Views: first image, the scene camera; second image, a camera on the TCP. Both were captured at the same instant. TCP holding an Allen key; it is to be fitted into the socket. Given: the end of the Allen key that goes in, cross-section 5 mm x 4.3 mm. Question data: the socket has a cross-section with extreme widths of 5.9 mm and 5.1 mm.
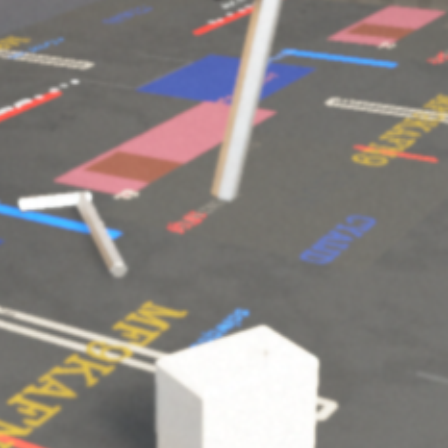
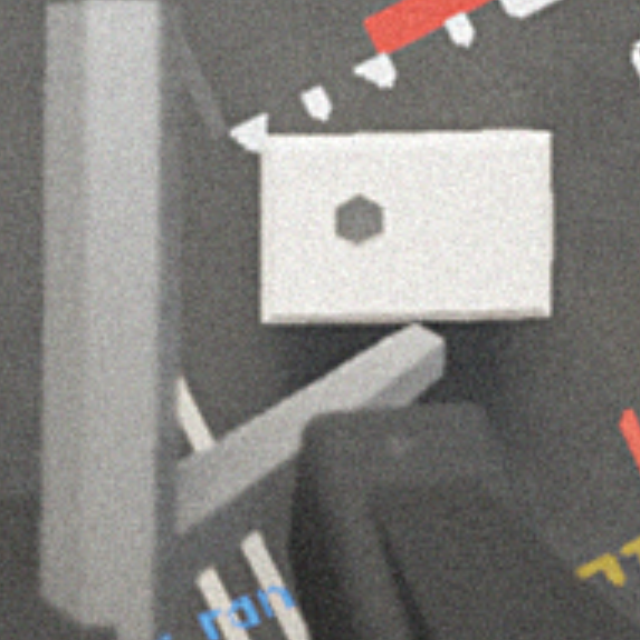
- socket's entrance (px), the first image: (257, 352)
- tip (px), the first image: (223, 197)
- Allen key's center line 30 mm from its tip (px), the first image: (257, 48)
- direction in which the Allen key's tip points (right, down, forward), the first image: [-0.19, 0.92, 0.35]
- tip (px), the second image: (415, 355)
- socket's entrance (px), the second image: (359, 222)
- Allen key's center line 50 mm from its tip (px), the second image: (203, 506)
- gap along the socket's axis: 32.9 mm
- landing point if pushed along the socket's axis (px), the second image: (394, 303)
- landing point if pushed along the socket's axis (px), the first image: (221, 341)
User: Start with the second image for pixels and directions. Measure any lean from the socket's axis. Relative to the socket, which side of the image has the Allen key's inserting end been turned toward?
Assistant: Right
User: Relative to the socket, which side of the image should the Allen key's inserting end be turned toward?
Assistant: Left
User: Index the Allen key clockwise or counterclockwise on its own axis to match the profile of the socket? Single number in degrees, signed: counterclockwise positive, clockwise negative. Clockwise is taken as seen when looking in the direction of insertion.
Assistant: 0
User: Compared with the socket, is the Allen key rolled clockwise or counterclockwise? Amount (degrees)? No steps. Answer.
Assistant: 0 degrees
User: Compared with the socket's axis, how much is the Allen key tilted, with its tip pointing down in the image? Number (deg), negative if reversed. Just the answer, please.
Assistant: 1
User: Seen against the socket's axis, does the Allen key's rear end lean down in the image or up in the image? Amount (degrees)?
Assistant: up, 1 degree
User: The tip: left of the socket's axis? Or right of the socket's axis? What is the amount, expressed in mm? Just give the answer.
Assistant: right, 3.5 mm
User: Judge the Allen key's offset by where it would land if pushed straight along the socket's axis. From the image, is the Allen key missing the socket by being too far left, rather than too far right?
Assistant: No
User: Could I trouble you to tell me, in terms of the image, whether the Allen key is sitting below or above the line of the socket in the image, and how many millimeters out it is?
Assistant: Below, 8.1 mm
